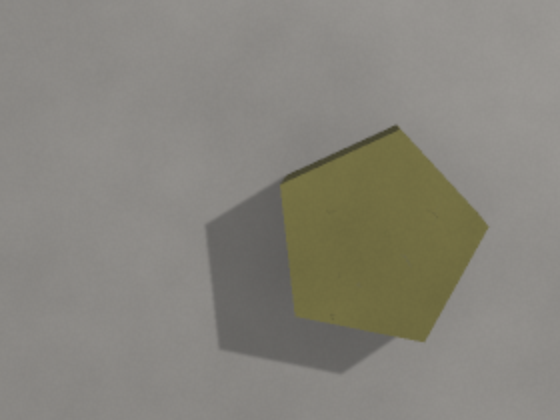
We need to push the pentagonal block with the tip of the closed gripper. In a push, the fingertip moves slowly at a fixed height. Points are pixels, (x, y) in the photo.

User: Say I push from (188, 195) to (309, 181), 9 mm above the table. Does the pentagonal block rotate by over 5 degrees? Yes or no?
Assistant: Yes
